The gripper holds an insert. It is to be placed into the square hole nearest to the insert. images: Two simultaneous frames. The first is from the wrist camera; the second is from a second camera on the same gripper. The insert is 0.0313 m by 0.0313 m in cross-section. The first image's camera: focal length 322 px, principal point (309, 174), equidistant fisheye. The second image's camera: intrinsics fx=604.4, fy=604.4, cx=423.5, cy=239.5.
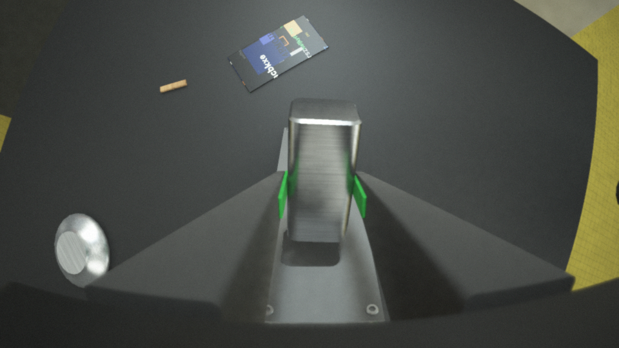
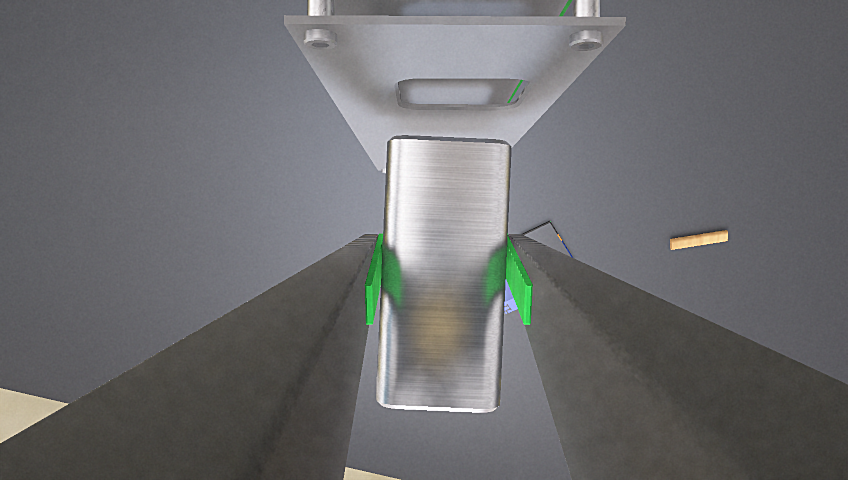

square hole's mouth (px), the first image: (310, 244)
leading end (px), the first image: (316, 224)
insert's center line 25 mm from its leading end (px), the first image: (319, 186)
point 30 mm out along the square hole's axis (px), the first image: (310, 202)
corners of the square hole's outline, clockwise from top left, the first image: (283, 226), (336, 226), (340, 265), (280, 265)
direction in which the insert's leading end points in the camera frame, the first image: [-0.04, 0.85, 0.52]
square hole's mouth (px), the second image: (461, 96)
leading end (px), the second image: (448, 146)
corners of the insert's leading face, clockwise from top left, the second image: (391, 134), (509, 139), (495, 155), (396, 151)
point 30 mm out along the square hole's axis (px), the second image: (460, 210)
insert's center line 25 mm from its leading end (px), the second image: (443, 239)
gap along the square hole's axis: 1.3 cm
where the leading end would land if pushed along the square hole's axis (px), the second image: (448, 99)
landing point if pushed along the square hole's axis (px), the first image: (315, 240)
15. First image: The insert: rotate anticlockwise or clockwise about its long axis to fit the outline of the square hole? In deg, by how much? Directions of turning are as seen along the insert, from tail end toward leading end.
0°
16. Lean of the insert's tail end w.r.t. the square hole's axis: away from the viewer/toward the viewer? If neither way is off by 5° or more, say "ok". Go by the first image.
ok
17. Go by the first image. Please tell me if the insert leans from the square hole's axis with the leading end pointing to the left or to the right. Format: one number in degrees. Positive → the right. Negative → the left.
-2
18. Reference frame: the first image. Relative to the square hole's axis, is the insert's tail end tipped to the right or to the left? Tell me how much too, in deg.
right, 2°
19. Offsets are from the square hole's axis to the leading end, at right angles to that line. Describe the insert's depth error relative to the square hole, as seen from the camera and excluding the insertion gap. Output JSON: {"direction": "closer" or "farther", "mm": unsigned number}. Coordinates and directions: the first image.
{"direction": "farther", "mm": 4}
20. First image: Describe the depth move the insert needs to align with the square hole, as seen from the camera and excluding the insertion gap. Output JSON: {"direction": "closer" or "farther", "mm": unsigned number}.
{"direction": "closer", "mm": 4}
